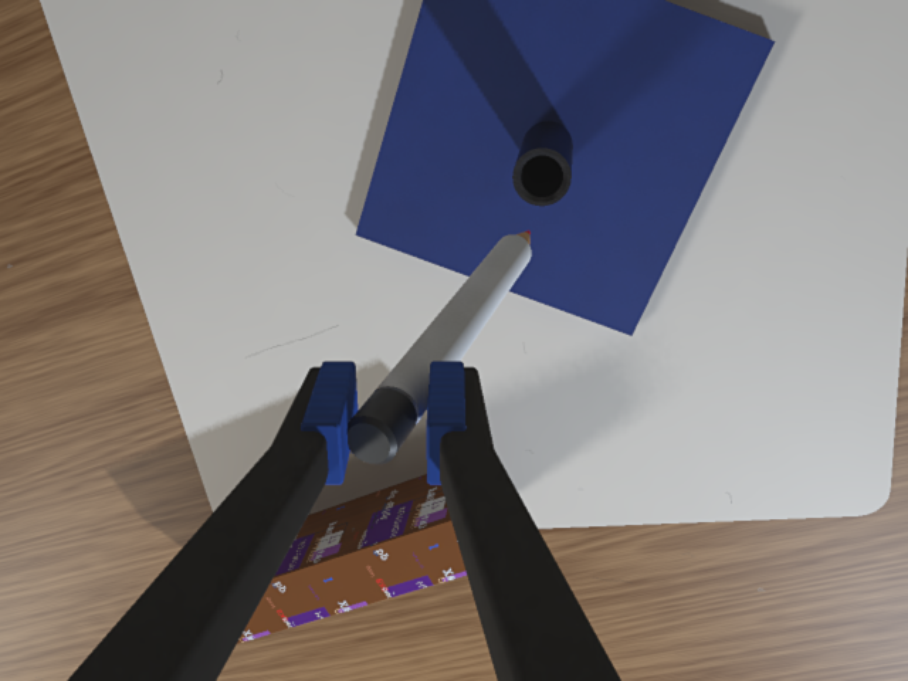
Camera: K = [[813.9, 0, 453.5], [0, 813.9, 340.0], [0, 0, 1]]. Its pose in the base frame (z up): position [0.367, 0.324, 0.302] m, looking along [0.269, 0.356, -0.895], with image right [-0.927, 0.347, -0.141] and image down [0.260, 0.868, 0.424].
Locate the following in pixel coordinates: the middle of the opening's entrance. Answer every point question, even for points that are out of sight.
(541, 177)
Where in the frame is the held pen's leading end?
(528, 232)
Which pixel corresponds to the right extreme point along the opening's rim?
(562, 181)
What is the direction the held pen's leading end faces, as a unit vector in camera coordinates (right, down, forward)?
[0.32, -0.43, 0.85]
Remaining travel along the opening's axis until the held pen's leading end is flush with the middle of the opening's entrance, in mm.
Can't tell exactly from nearly end-on: roughly 0 to 9 mm. A side view would help.
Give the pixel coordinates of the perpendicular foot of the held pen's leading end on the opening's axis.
(541, 178)
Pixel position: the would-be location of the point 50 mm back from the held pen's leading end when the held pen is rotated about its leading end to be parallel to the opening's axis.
(517, 289)
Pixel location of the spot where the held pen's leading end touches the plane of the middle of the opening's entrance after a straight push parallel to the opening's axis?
(528, 230)
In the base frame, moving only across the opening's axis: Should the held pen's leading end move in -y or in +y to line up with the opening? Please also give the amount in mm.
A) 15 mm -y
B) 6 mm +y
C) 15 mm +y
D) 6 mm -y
A
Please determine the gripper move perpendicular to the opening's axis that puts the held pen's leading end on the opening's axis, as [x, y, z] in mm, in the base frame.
[-9.2, -15.1, 0.0]
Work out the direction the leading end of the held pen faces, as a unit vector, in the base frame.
[-0.18, 0.04, -0.98]
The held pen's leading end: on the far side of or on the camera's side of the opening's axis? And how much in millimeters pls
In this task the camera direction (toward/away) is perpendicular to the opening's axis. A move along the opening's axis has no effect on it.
far side, 18 mm
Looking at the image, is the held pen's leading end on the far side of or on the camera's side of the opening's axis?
far side
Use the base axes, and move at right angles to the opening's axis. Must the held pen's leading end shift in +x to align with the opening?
no
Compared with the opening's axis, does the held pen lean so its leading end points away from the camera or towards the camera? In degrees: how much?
towards, 3 degrees
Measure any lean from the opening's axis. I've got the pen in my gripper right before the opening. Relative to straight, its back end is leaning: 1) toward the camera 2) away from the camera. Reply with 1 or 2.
2
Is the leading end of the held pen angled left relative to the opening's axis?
no
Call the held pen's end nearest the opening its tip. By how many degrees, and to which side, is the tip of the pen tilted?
10° to the right
